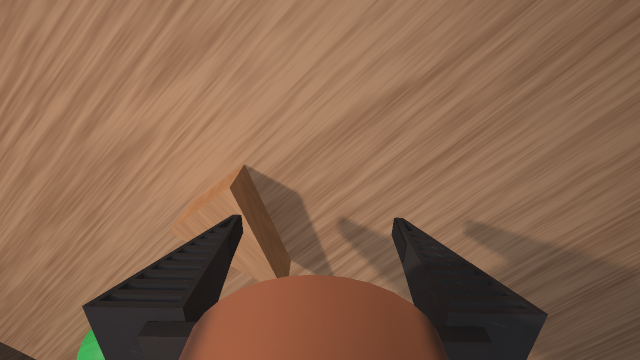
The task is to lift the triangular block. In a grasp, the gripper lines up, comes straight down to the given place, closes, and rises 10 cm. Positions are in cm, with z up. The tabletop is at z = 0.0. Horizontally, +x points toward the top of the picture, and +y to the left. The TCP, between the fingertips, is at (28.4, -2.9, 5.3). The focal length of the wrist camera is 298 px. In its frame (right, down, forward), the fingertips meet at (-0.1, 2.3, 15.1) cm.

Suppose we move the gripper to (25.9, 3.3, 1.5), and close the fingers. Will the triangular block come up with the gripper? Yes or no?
Yes

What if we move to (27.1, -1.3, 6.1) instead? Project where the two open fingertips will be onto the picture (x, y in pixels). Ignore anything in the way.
(208, 254) and (360, 257)

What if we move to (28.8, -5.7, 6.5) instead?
(296, 231) and (460, 234)
